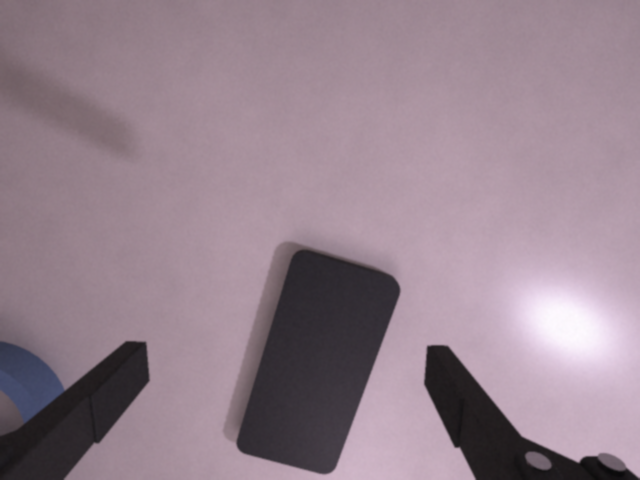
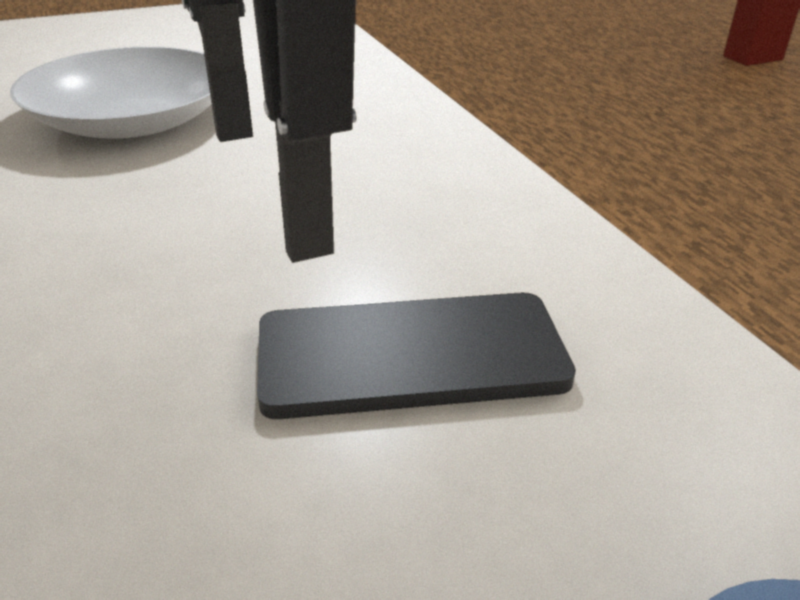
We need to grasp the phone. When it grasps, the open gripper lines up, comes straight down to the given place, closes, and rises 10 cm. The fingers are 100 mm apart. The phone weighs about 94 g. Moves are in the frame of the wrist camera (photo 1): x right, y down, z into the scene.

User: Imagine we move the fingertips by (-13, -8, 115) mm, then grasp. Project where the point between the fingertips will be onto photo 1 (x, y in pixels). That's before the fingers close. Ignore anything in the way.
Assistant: (284, 293)

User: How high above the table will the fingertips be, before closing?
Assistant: 5 mm

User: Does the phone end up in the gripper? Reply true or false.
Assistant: false

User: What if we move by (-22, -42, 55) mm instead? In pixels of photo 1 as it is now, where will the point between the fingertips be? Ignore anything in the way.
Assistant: (253, 245)

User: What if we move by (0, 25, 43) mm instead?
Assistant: (295, 383)

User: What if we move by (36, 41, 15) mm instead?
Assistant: (379, 451)

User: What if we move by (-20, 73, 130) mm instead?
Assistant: (275, 401)

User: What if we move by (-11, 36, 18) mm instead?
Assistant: (264, 435)

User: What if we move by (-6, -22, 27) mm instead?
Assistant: (279, 290)

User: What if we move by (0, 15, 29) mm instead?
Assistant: (293, 375)

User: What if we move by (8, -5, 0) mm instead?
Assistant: (308, 349)
